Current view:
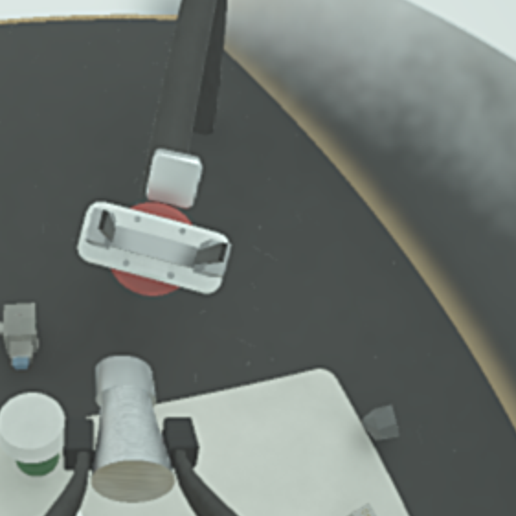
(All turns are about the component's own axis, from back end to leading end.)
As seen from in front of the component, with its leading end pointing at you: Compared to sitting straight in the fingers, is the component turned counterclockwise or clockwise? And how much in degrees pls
Counterclockwise, 5°
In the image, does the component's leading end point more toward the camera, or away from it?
Away
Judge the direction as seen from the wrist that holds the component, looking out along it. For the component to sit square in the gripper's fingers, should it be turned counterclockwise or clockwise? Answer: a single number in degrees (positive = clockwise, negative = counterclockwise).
-5
